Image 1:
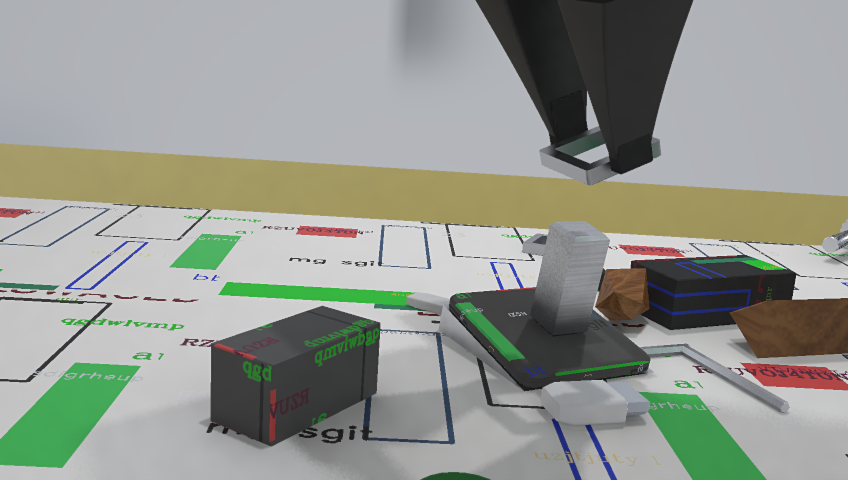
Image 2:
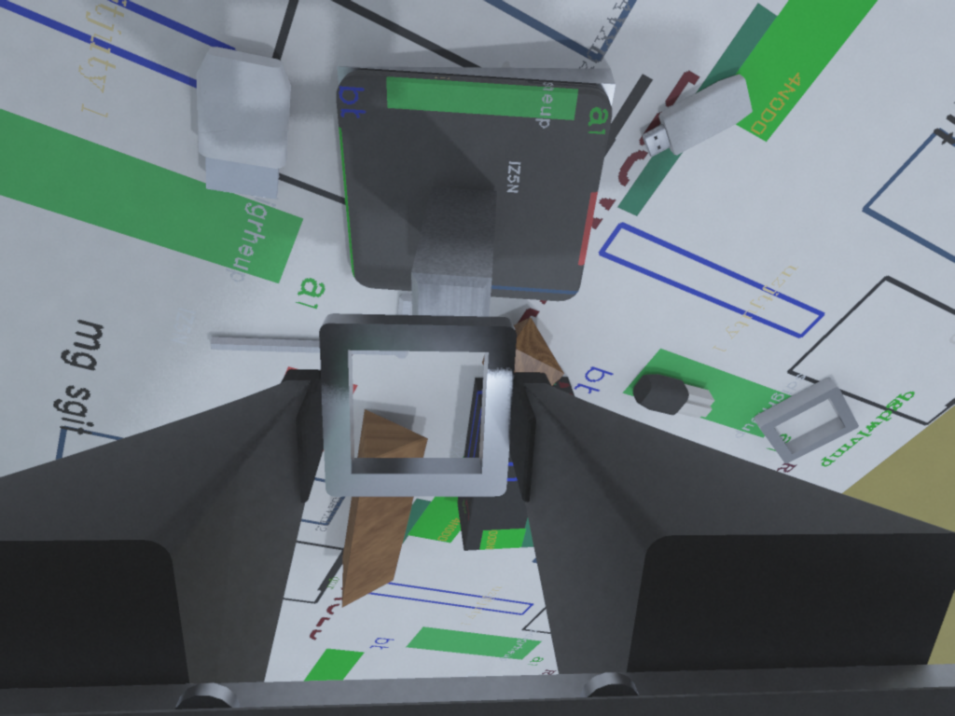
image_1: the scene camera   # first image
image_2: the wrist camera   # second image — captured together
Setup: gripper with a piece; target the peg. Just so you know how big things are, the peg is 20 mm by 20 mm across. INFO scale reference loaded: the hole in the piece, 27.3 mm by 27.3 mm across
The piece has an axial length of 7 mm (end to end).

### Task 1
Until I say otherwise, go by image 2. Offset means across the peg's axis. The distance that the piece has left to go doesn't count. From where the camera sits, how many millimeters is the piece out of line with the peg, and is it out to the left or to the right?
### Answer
4.2 mm, to the left
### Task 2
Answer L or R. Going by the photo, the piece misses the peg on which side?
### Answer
L
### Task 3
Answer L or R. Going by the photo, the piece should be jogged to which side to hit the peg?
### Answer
R
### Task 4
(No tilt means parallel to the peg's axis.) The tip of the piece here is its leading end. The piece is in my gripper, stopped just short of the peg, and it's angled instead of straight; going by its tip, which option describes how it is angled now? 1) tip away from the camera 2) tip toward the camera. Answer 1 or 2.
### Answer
1
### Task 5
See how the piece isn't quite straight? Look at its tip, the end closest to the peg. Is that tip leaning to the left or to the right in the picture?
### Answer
Left
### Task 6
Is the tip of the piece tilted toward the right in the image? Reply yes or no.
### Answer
no
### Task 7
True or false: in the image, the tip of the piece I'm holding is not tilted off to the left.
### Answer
False
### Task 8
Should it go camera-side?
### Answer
No.
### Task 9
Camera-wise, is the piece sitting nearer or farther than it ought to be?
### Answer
nearer
